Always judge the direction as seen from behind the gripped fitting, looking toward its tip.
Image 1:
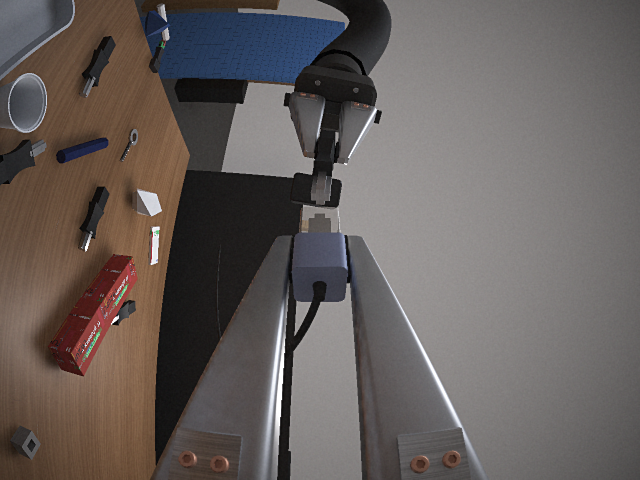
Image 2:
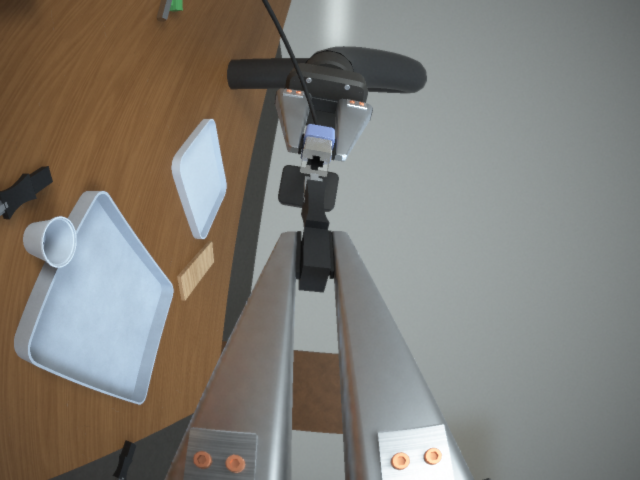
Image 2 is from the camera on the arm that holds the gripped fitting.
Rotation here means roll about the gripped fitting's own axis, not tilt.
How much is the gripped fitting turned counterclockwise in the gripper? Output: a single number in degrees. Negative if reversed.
-10
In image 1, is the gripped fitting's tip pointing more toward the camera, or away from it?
Toward
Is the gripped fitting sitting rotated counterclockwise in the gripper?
No
